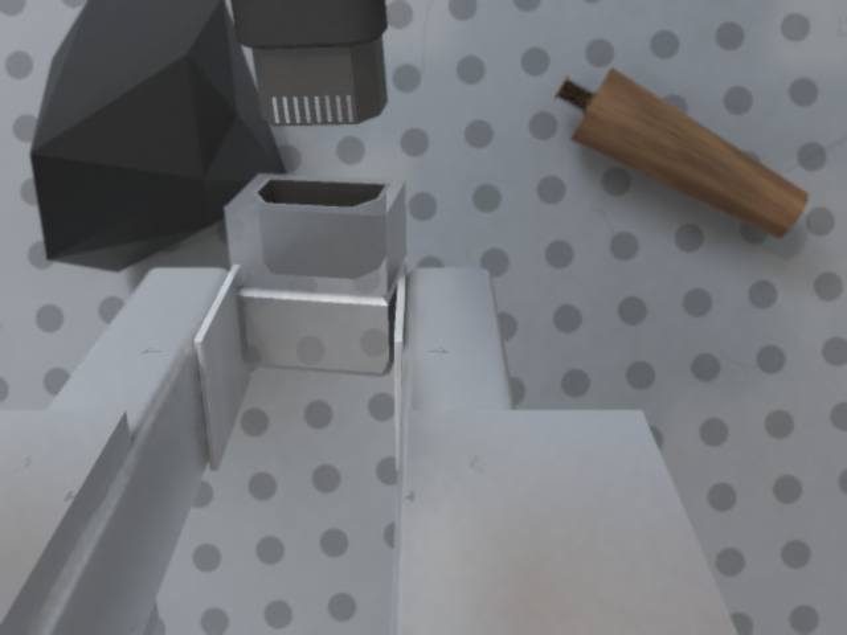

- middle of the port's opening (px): (318, 193)
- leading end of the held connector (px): (322, 115)
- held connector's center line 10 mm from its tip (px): (313, 41)
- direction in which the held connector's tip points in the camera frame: [0.06, 0.87, 0.49]
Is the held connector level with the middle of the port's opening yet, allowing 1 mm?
no
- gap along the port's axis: 10.0 mm
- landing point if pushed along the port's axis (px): (326, 183)
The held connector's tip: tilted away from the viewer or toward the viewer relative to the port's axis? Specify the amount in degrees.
2° away
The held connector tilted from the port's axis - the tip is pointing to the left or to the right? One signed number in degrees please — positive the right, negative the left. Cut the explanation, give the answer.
3
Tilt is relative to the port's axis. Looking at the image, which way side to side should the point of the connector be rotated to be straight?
Left
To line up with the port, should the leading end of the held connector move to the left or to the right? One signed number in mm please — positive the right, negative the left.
-1.2
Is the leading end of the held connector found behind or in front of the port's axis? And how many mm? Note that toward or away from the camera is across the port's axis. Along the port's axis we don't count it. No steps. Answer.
4.1 mm behind
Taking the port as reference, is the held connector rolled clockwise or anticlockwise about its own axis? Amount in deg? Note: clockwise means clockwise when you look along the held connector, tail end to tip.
2° anticlockwise
